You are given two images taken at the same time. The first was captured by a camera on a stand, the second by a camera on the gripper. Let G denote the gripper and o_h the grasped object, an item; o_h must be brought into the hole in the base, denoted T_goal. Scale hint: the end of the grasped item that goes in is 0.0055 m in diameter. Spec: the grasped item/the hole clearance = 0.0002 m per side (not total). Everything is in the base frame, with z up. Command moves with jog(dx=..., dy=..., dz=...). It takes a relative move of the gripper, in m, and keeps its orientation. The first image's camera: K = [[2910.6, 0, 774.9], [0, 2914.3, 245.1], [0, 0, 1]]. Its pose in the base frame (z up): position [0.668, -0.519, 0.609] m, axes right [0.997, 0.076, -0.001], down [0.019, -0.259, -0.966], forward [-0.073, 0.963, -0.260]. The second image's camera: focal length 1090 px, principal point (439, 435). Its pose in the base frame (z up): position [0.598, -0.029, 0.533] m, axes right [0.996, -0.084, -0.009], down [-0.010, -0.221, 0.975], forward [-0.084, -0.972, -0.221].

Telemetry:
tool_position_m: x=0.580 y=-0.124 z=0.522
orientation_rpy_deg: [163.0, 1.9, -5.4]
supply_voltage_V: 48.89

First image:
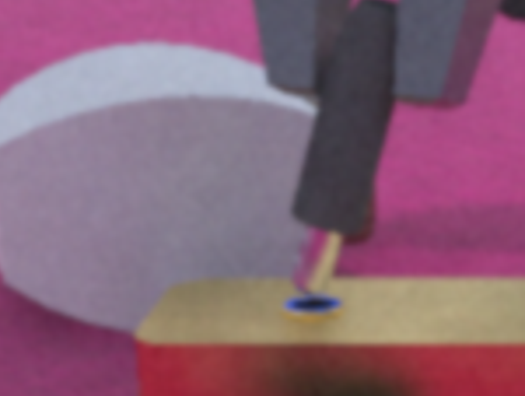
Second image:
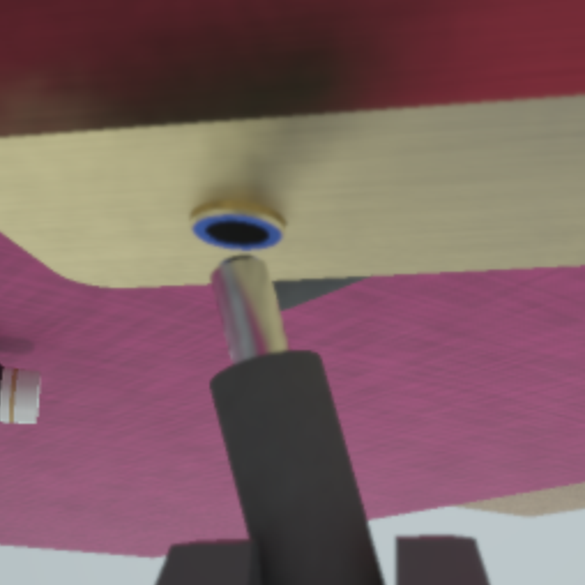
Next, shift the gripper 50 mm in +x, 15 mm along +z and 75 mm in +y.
jog(dx=0.050, dy=0.075, dz=0.015)
